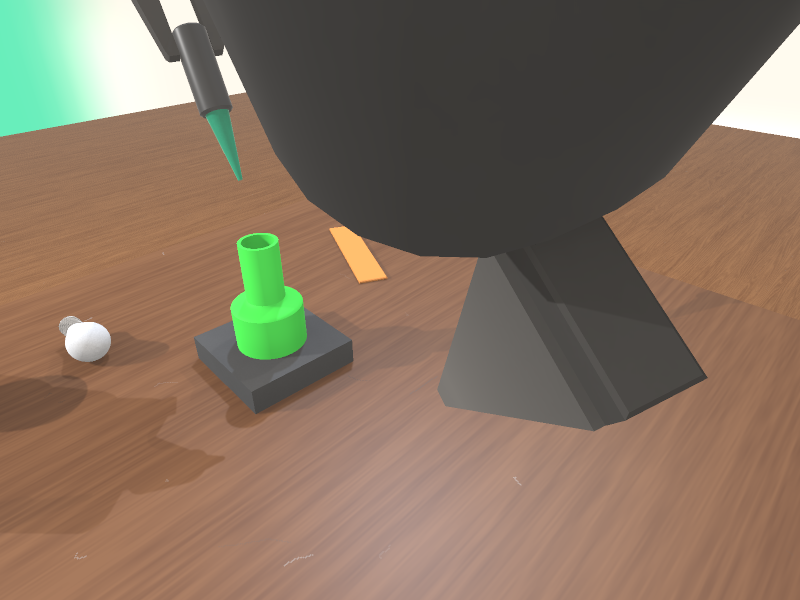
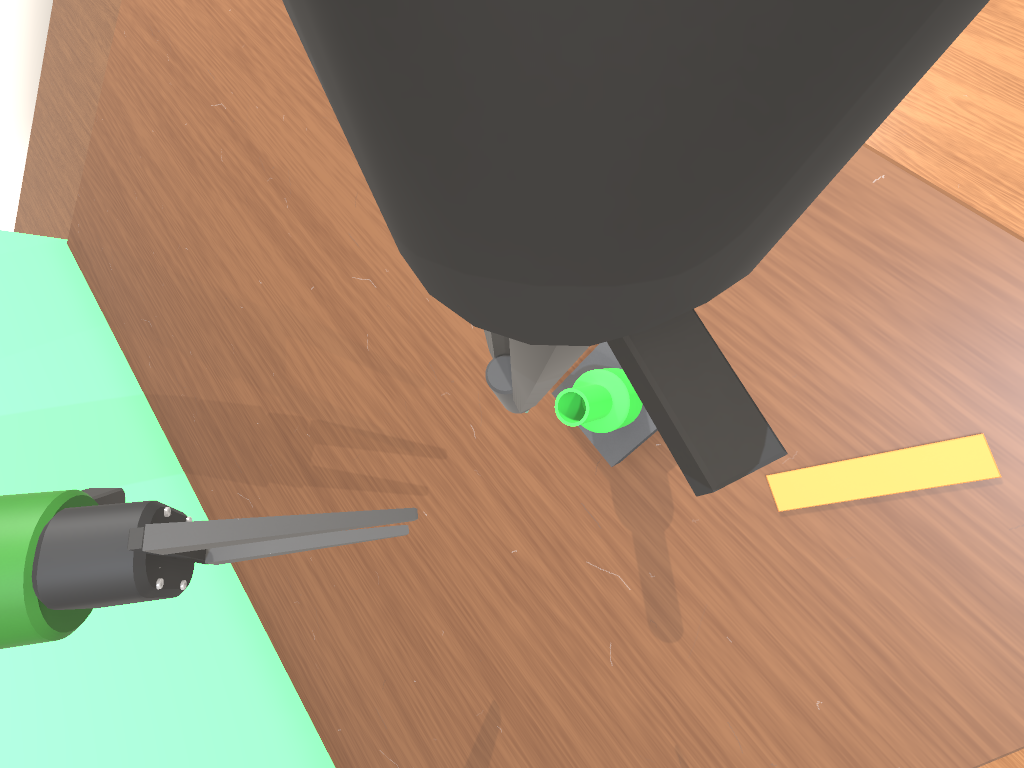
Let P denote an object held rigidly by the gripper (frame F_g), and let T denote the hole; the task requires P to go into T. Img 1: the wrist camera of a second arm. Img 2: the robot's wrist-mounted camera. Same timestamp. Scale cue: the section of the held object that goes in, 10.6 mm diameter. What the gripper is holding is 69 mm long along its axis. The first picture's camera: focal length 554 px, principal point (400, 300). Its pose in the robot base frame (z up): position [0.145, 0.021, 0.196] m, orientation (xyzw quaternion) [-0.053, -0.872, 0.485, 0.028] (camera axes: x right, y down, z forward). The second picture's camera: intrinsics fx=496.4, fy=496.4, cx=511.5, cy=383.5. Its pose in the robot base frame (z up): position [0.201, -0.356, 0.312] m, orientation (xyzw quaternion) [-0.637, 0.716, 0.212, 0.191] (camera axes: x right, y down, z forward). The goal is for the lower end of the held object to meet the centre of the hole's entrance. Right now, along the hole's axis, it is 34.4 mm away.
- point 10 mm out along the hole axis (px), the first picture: (254, 223)

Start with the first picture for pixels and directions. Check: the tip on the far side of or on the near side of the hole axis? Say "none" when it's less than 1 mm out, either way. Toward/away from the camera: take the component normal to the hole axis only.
near side

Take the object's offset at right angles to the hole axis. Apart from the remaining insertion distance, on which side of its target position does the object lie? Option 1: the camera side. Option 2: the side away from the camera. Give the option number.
1
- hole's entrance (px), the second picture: (571, 407)
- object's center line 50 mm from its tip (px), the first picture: (202, 71)
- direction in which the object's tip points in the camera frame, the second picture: [0.13, 0.24, 0.96]

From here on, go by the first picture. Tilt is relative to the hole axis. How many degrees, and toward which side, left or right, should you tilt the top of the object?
10 degrees, right

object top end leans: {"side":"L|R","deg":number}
{"side":"L","deg":10}
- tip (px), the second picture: (526, 410)
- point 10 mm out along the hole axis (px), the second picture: (563, 409)

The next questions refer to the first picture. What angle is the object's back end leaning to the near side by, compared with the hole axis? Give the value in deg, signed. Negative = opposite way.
-29

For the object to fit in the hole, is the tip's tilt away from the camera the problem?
No
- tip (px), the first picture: (240, 180)
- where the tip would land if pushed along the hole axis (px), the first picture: (251, 247)
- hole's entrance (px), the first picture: (257, 241)
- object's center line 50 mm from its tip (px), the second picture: (512, 385)
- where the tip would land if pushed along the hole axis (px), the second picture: (559, 404)
